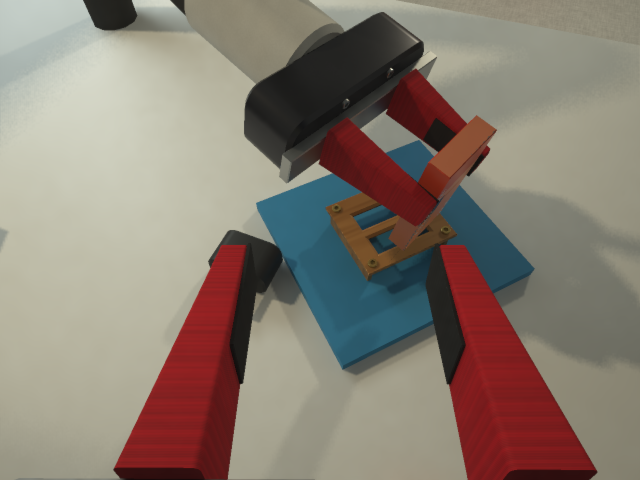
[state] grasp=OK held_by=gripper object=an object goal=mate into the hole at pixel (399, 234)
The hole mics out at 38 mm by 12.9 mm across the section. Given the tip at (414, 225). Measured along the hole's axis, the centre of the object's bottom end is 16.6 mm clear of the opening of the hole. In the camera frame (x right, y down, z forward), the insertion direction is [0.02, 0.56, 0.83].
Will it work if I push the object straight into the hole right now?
No. Tilt the object's back end 8 deg left and 8 deg farther from the camera, pivoting on its tip. Twist it 21 deg clockwise, as seen from its back end. Shift the object 8.0 mm left and 3.0 mm farther from the camera. Then guide it straight in.

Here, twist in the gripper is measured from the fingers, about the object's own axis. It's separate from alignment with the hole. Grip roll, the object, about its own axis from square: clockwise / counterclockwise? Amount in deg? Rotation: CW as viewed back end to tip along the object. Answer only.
Counterclockwise, 1 deg

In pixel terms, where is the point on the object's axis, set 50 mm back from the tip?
(441, 182)

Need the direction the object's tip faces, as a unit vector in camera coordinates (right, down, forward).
[-0.07, 0.40, 0.91]

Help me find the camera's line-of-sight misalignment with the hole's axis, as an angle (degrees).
36 deg

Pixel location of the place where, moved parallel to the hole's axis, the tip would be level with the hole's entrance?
(410, 240)

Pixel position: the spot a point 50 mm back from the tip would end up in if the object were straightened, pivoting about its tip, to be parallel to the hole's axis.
(430, 167)
